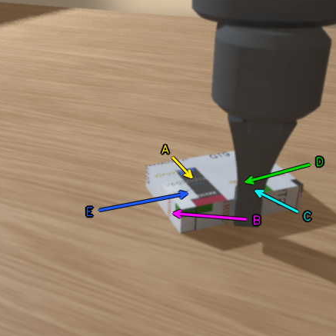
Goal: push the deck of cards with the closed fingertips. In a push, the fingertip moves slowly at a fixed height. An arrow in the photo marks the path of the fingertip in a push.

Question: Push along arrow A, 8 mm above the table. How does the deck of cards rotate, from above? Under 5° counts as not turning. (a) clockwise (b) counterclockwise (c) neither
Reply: b
